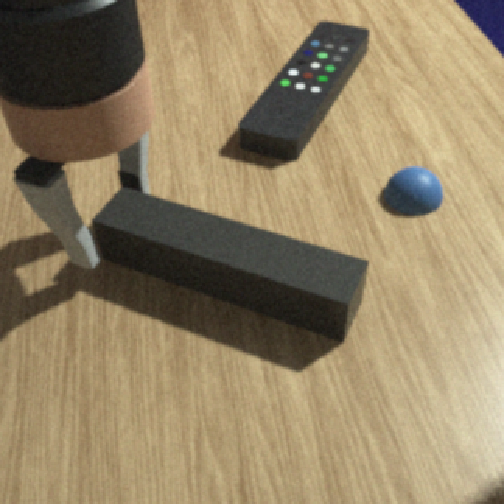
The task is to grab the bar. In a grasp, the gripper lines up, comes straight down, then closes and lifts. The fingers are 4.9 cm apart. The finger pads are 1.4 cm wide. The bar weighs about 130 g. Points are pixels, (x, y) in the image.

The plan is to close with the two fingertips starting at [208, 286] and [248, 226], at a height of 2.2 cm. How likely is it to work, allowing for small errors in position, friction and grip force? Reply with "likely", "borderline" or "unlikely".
likely
